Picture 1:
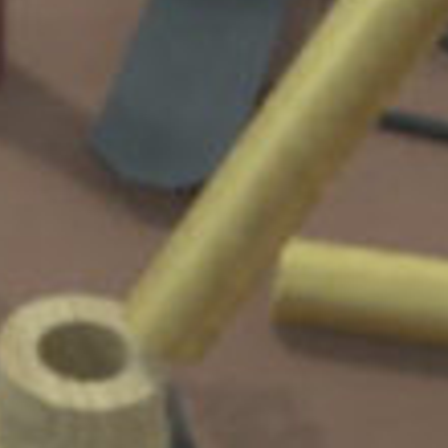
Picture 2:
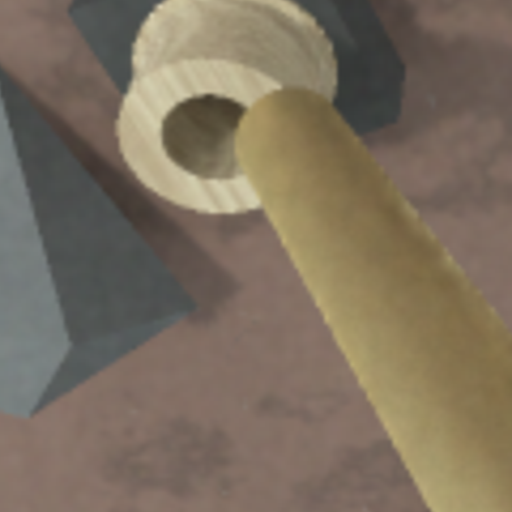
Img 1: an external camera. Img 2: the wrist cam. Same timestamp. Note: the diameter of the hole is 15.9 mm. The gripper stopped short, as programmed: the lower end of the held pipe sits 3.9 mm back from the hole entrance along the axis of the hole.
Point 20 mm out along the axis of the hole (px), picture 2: (184, 229)
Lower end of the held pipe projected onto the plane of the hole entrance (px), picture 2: (292, 121)
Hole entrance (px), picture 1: (83, 351)
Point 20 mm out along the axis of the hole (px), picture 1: (96, 255)
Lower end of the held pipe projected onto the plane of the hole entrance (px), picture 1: (158, 352)
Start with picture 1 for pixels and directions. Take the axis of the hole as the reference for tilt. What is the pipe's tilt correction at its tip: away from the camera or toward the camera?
The tip needs 12.5° away from the camera.
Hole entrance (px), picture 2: (213, 138)
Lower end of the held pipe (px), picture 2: (288, 137)
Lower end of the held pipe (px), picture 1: (161, 334)
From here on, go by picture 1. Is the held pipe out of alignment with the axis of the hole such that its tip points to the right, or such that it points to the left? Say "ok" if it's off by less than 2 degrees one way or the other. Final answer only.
Left
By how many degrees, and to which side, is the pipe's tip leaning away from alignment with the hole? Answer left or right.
24.3 degrees, left
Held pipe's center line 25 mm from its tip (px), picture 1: (246, 216)
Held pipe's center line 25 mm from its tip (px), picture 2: (336, 209)
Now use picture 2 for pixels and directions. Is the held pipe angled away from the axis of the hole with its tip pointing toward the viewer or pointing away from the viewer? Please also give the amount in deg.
20.5 degrees away
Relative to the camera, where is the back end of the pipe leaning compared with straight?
Toward the camera
